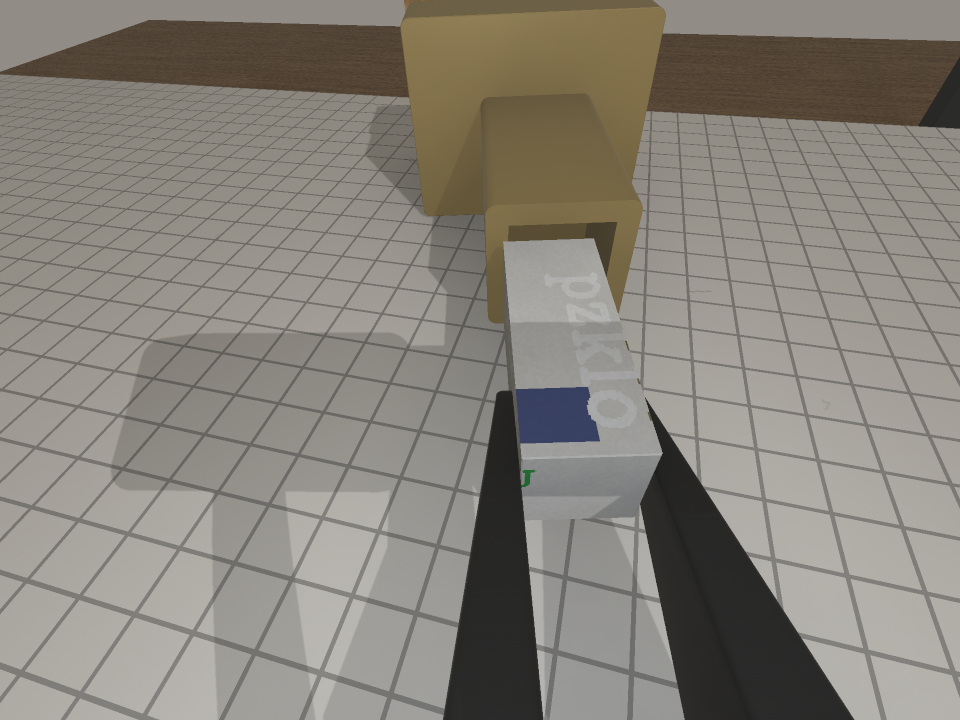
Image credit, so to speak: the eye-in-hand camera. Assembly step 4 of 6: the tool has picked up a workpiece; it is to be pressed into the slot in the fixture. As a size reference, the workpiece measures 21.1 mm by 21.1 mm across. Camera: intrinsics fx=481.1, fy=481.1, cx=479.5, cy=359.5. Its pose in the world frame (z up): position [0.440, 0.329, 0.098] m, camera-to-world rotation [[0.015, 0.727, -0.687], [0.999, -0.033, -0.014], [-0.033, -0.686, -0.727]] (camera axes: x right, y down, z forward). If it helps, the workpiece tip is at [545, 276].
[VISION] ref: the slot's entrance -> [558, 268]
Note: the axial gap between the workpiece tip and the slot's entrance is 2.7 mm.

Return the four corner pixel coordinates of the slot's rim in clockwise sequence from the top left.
[508, 225], [617, 221], [601, 305], [507, 308]
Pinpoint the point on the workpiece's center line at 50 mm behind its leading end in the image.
[575, 447]
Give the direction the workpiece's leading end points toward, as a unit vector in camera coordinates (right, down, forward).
[-0.01, -0.73, 0.69]
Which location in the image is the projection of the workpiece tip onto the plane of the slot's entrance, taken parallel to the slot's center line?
[544, 269]
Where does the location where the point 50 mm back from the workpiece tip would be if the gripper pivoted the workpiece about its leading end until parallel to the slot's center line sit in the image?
[575, 447]
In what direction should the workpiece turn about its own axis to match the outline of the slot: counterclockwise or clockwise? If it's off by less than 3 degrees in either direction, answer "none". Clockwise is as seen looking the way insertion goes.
none
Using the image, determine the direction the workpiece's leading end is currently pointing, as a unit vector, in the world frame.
[-1.00, 0.00, 0.00]
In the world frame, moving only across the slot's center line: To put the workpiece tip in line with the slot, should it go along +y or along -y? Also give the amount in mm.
+y, 4 mm
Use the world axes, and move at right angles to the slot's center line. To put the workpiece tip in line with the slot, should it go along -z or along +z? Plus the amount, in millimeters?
0 mm
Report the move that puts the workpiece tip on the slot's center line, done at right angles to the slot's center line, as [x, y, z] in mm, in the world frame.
[0.0, 3.5, 0.2]
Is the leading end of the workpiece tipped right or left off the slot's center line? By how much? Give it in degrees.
0 degrees
